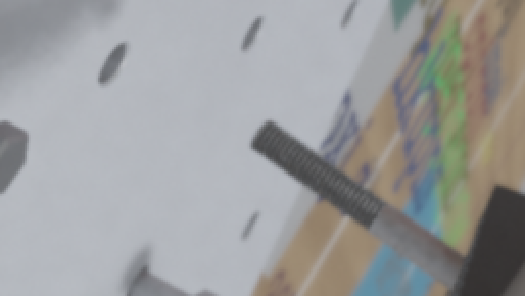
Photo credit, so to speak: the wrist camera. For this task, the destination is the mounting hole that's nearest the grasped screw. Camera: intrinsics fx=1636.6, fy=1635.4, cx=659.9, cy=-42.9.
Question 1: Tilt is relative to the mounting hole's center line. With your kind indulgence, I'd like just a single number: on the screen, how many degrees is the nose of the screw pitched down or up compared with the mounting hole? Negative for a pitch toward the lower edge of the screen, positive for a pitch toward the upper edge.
+7°
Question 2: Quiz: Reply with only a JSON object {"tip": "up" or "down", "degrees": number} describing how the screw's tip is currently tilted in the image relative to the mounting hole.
{"tip": "up", "degrees": 7}
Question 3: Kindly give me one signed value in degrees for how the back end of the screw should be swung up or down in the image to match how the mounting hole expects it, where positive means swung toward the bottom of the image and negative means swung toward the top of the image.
-7°
